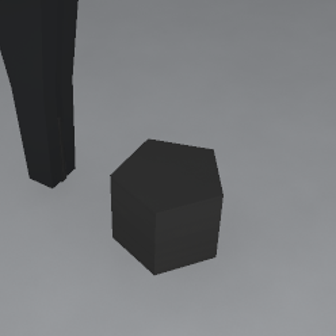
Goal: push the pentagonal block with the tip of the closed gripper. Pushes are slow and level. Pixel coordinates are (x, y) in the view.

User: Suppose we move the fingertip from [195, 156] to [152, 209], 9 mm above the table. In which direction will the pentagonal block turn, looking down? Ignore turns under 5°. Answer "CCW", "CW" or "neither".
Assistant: CCW
